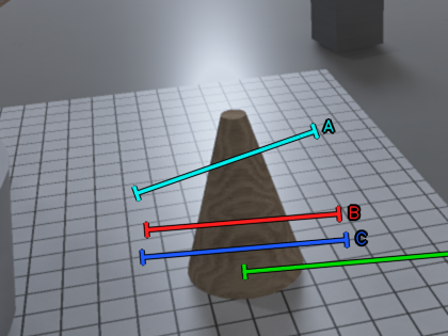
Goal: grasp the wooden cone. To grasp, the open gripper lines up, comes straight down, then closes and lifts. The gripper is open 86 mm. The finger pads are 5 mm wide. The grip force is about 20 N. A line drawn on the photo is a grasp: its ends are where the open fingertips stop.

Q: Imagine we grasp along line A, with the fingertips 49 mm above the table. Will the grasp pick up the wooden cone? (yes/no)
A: yes
